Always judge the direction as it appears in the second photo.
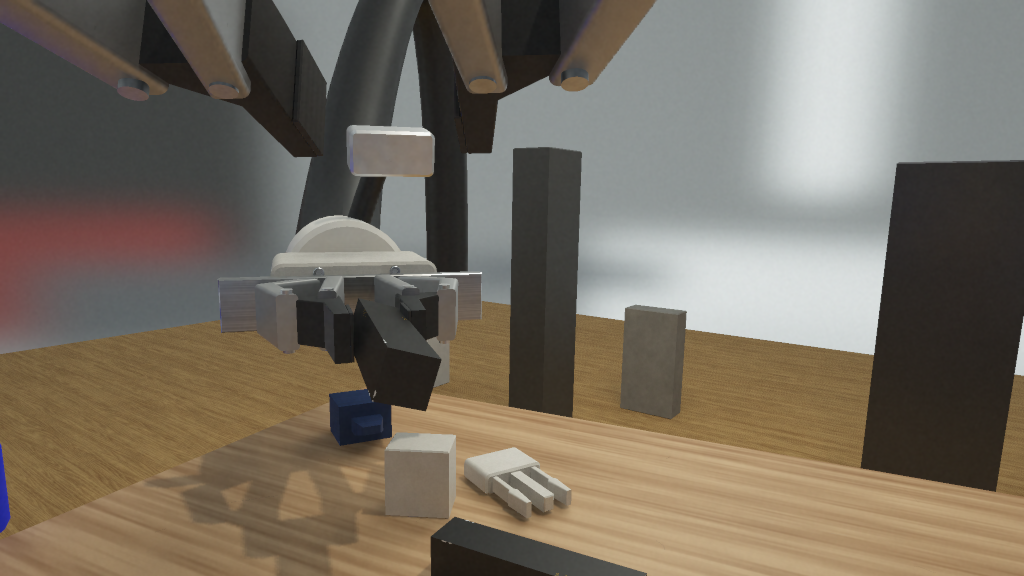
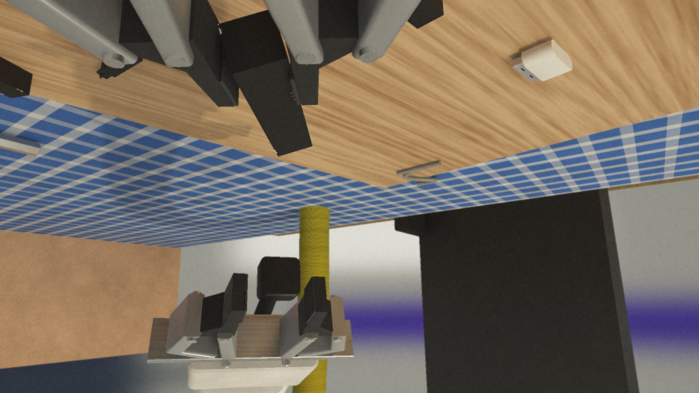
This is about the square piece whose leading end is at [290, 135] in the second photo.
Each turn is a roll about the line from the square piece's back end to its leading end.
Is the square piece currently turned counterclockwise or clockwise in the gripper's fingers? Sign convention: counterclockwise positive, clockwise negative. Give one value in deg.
+17
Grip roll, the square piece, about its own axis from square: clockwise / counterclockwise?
counterclockwise
